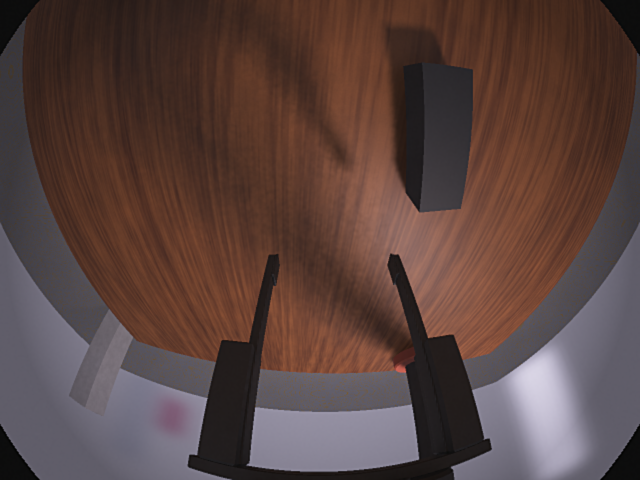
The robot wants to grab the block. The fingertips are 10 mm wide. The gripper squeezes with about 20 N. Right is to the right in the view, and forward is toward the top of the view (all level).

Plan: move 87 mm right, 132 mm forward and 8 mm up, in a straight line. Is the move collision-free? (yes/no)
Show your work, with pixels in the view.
Path of the gripper's tip: (334, 259) to (514, 63)
Height above the table: 57 mm to 66 mm
Nothing is in the way.
Answer: yes

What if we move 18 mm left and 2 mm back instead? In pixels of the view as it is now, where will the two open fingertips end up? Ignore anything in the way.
(252, 261) and (361, 261)
